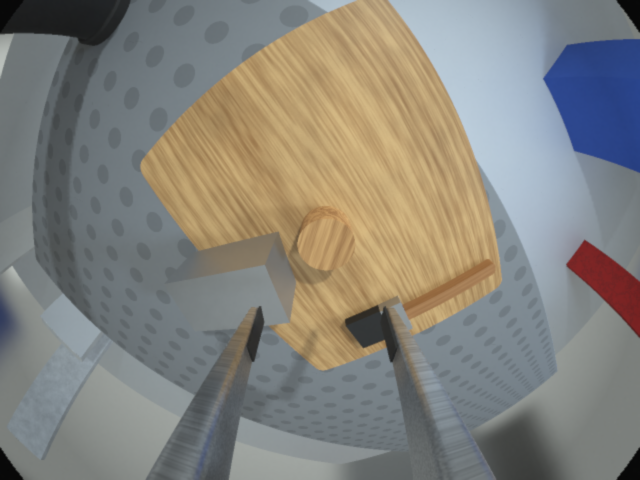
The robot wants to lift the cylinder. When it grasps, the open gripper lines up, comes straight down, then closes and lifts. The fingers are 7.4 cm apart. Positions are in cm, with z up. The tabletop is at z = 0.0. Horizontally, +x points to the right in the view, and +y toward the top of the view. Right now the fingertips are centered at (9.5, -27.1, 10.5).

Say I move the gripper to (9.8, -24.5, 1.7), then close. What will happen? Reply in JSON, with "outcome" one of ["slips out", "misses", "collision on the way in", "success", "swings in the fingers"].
{"outcome": "success"}

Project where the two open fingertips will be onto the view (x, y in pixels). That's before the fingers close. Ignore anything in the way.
(284, 222) and (367, 222)

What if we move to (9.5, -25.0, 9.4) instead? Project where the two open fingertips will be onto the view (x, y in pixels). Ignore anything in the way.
(262, 276) and (382, 277)

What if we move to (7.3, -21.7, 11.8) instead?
(202, 247) and (357, 248)

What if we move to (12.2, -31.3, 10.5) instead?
(307, 356) and (406, 352)

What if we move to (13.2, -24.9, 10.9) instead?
(323, 291) and (446, 287)
